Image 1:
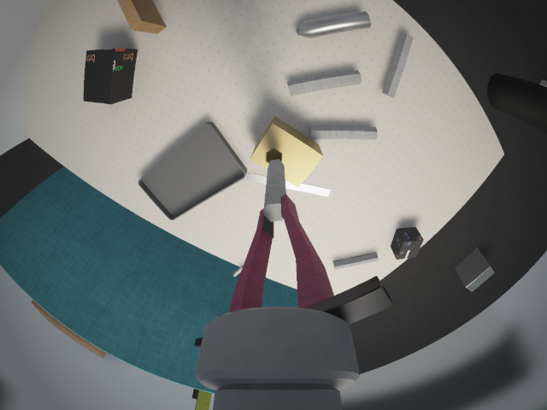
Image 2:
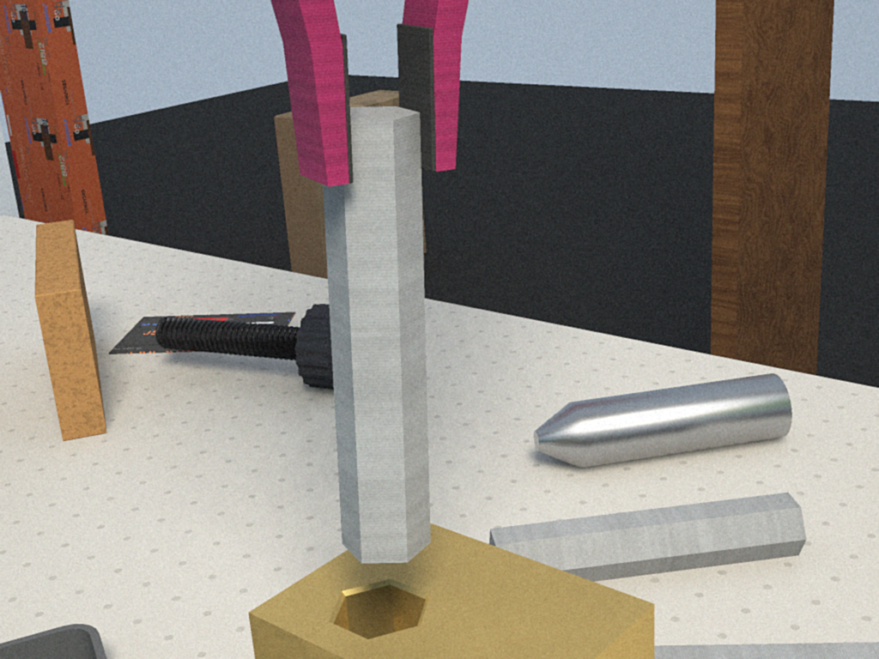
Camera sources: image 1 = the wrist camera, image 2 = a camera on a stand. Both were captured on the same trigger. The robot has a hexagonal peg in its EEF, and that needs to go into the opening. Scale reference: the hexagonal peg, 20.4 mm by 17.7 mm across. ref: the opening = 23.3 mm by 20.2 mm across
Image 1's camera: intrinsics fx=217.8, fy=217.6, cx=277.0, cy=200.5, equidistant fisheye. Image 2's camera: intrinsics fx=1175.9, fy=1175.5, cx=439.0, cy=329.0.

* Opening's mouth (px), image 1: (273, 157)
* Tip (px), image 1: (276, 166)
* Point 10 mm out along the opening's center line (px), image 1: (273, 160)
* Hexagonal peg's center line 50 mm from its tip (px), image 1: (275, 185)
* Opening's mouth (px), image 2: (379, 607)
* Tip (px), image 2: (386, 542)
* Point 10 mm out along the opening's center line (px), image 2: (376, 571)
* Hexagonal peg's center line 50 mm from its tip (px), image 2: (378, 339)
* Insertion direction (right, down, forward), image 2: [0.07, 0.94, 0.34]
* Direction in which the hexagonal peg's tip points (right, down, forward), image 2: [0.02, 0.94, 0.33]
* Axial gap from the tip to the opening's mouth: 20 mm
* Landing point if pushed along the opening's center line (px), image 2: (393, 617)
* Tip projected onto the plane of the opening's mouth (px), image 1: (276, 160)
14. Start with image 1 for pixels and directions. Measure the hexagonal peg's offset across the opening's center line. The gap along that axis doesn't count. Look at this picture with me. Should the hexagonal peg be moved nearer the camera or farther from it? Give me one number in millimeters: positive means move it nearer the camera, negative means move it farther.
+3 mm
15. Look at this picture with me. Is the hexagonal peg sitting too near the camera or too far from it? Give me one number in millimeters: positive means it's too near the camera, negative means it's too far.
-3 mm
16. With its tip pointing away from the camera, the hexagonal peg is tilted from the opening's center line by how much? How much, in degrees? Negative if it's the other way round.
1
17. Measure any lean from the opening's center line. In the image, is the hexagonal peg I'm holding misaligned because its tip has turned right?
No
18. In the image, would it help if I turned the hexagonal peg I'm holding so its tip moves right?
Yes
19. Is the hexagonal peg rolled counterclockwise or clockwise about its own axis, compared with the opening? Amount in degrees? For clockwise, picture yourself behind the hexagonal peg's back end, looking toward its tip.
Clockwise, 20 degrees
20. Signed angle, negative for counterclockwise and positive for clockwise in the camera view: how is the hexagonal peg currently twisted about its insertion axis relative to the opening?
20°
